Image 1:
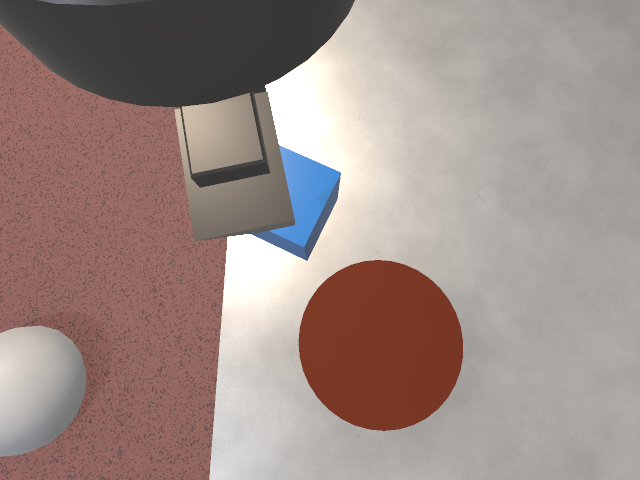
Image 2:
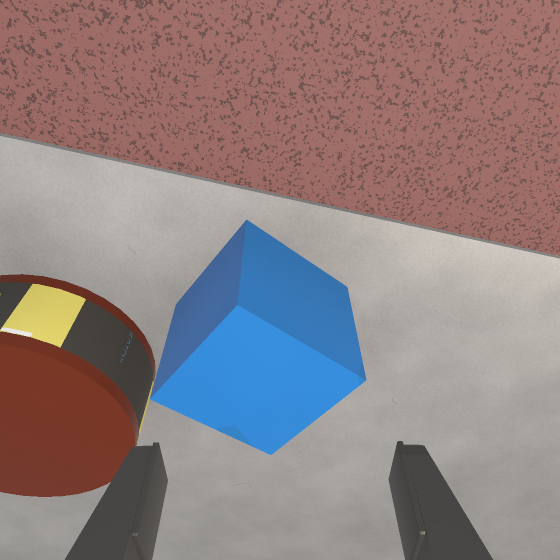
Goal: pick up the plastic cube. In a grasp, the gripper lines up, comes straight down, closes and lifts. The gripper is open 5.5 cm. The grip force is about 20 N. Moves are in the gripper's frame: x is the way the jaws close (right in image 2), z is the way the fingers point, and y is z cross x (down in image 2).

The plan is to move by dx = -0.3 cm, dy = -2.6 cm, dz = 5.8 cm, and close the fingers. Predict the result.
It slips out as the fingers close.

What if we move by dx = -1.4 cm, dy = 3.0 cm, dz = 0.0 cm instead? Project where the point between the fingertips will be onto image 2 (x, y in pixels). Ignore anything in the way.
(228, 525)

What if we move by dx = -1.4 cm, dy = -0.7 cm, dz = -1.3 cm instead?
(211, 496)

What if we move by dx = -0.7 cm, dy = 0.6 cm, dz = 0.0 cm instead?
(251, 474)

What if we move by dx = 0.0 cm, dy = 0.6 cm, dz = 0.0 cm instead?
(278, 476)

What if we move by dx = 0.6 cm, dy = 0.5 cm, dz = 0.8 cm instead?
(302, 444)

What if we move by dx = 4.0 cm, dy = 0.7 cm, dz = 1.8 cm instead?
(422, 417)
